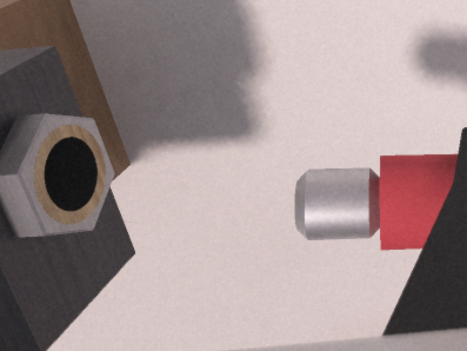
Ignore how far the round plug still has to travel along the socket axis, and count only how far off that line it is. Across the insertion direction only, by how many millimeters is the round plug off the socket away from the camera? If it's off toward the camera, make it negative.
+5 mm
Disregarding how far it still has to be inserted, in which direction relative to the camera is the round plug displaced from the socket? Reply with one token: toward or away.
away
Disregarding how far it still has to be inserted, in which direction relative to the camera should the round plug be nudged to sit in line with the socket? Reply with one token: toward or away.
toward
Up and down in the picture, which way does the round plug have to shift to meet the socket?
Up
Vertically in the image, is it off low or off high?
Low
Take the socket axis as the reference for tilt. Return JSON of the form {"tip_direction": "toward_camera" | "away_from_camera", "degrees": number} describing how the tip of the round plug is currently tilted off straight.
{"tip_direction": "toward_camera", "degrees": 17}
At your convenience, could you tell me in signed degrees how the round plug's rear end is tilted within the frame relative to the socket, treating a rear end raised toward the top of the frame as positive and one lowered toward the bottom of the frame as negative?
-2°
